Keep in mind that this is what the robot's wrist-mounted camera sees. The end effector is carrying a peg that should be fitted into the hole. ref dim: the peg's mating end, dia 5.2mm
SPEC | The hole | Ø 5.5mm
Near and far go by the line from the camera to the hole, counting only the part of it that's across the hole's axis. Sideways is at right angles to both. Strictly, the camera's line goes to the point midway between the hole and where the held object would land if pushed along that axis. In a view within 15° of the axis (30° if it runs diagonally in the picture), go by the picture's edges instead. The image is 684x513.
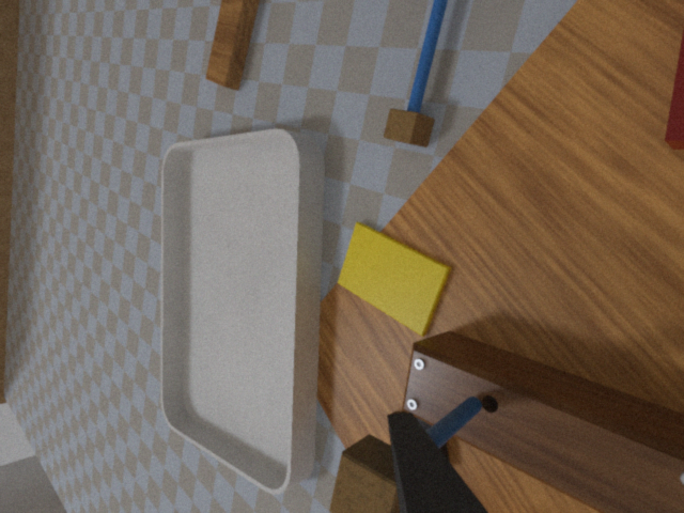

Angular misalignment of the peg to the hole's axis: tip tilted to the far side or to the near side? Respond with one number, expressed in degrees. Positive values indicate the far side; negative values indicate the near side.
+7
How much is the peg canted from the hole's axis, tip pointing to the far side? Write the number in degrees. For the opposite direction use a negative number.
+7
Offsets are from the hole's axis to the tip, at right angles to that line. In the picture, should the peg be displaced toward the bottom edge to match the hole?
Yes
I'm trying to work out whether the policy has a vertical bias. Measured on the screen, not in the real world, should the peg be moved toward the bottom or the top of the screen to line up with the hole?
Bottom
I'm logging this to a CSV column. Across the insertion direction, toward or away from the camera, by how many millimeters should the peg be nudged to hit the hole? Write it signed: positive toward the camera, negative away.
3.5
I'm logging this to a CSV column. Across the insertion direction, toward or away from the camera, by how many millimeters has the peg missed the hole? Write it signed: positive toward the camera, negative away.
-3.5
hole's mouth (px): [489, 404]
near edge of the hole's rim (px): [496, 400]
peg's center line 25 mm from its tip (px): [445, 428]
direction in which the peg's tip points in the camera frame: [0.56, 0.00, 0.83]
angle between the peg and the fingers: 32°
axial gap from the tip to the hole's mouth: 2.0 mm
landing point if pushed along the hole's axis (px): [477, 402]
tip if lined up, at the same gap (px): [487, 405]
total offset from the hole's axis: 4.3 mm
